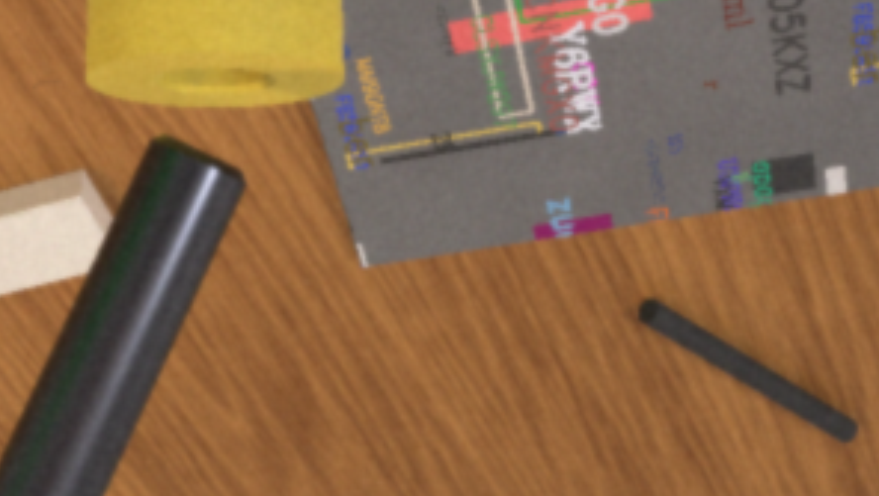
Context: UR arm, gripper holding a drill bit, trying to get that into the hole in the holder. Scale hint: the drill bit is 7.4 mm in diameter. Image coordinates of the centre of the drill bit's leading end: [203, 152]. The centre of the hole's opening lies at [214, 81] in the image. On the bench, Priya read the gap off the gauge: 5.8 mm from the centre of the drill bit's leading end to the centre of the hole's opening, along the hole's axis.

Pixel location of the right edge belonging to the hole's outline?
[269, 81]
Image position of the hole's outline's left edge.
[160, 81]
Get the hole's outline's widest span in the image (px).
109 px
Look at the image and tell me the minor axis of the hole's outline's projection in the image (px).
24 px
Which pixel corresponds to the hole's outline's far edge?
[214, 92]
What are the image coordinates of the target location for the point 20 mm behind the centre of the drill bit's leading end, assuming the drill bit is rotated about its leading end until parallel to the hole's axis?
[203, 460]
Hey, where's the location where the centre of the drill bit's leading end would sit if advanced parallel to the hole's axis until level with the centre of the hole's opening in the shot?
[203, 69]
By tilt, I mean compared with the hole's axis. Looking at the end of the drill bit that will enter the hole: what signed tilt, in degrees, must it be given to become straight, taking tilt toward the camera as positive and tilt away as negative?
-9°
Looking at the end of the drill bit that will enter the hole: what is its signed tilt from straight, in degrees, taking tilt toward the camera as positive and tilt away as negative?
9°
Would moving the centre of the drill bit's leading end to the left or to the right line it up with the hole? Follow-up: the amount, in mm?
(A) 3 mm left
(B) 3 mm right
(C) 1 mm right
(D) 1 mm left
C
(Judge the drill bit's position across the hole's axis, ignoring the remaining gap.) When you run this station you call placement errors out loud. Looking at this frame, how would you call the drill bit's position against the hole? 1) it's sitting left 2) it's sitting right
1
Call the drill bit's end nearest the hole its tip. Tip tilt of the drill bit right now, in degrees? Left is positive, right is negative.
-25°
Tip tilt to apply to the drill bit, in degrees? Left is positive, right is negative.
+25°
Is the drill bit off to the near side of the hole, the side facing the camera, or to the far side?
near
